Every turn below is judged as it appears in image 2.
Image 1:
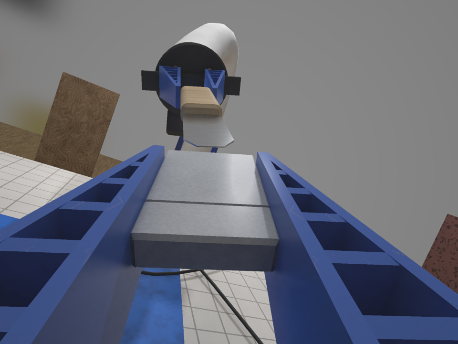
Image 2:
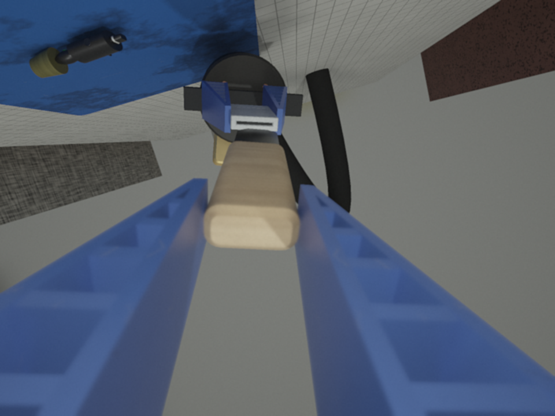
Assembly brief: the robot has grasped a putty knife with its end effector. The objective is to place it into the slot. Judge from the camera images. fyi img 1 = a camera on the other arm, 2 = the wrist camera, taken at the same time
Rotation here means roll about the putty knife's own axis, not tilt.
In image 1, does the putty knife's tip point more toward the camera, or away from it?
toward
